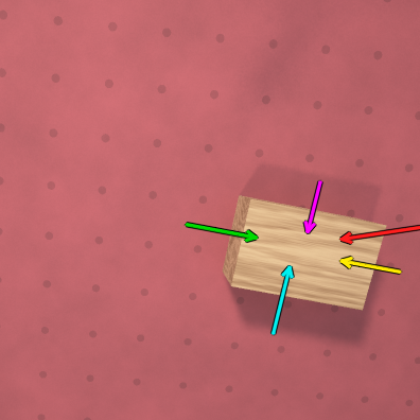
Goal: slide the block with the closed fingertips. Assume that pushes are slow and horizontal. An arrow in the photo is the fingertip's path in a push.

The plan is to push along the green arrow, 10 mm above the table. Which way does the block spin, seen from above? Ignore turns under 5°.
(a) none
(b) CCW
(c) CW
a

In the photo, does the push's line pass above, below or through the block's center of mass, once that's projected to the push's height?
Through it

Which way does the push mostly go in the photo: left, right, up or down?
right

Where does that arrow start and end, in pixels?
From (186, 224) to (255, 237)
